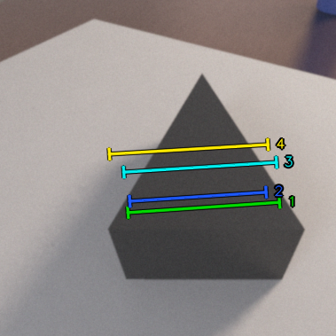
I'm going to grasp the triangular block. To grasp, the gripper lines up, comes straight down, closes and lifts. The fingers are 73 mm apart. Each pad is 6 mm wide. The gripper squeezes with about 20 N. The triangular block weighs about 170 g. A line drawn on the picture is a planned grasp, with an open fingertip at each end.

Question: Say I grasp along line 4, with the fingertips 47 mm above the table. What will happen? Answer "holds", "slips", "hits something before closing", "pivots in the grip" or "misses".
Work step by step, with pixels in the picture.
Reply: Open fingertips: [109, 154] and [267, 144]
Way in: clear.
Between the pads: nothing. They close 4 mm short of it.
Answer: misses
